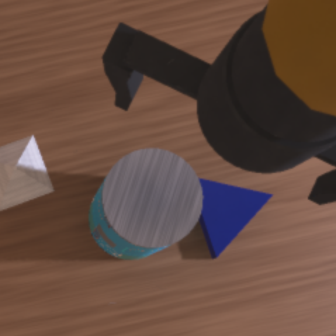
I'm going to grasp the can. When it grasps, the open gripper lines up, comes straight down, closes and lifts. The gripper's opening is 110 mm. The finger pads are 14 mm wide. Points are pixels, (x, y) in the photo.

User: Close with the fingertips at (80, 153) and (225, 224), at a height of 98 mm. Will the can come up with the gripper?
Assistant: Yes.
